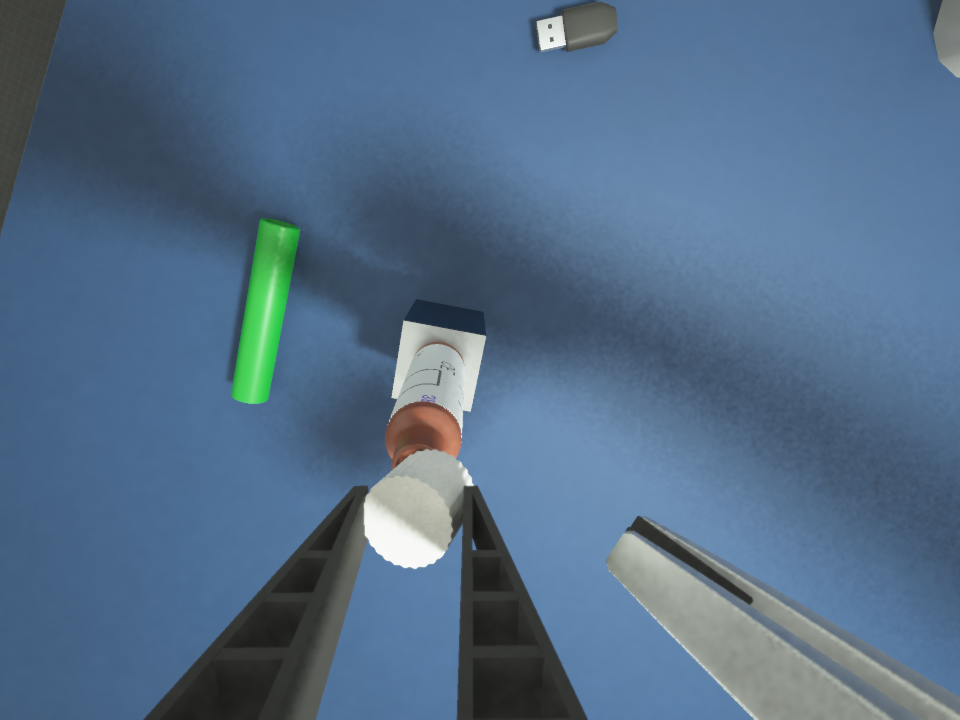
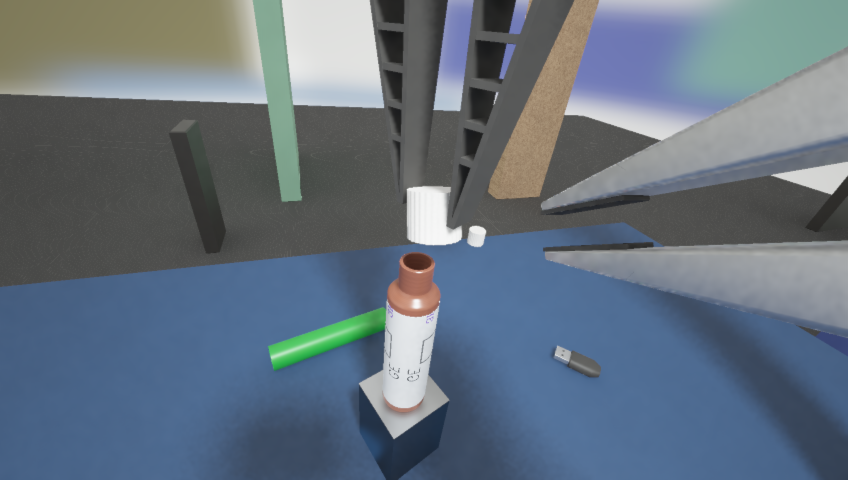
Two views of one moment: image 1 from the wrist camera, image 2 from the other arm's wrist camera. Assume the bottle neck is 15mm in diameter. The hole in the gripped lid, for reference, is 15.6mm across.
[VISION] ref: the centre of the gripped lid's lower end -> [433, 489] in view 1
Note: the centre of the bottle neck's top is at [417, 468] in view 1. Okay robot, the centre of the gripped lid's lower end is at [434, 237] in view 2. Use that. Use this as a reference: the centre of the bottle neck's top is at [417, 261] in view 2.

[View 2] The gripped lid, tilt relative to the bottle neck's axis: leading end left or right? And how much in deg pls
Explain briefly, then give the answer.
Leading end at [434, 237]
10 mm back along its center line: [434, 212]
If it were straight, that would be at [437, 214]
The difference has a component of 2.7 px left
At about 2.6 px/mm, that's 2.7 / 2.6 = 1.0 mm
Its tail end leans asin(1.0 / 10) = 6° that way, so its leading end points right
Answer: right, 6°
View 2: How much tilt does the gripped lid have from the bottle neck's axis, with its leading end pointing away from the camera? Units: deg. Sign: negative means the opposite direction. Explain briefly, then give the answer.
If it were straight, the gripped lid would be seen about 59° from end-on
It's seen about 75° from end-on
Its tail end leans 75 - 59 = 16° farther from the camera, so its leading end points closer to the camera
Answer: -16
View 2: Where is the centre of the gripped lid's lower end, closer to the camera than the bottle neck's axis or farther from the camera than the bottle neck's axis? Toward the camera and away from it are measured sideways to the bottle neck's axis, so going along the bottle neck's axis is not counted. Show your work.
View 2: leading end at [434, 237], bottle neck at [417, 261]
View 1: leading end at [433, 489], bottle neck at [417, 468]
Let g be the gap along the axis, d the offset away from view 2's camera, and s the offset to the right in view 2
s ≈ 5.7 mm
In view 2 it looks 10.2 mm out along the axis: 0.81 g + 0.58 d - 0.01 s = 10.2
In view 1 it looks 4.4 mm out along the axis: 0.5 g - 0.56 d - 0.66 s = 4.4
Solving: g = 14.1 mm, d = -2.0 mm
Answer: closer
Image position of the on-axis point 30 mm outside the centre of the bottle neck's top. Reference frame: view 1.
[403, 535]
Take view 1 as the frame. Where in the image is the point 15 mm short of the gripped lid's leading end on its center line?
[412, 514]
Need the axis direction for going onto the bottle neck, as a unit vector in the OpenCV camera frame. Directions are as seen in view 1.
[-0.02, -0.30, 0.95]
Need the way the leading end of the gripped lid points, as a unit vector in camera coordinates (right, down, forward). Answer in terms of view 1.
[0.24, -0.14, 0.96]
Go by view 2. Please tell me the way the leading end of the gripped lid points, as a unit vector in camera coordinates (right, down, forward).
[-0.01, 0.96, 0.27]
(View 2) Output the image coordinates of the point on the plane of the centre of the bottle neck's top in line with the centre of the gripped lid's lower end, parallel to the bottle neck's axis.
[430, 265]
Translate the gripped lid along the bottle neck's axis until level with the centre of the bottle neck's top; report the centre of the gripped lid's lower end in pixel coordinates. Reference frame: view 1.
[437, 462]
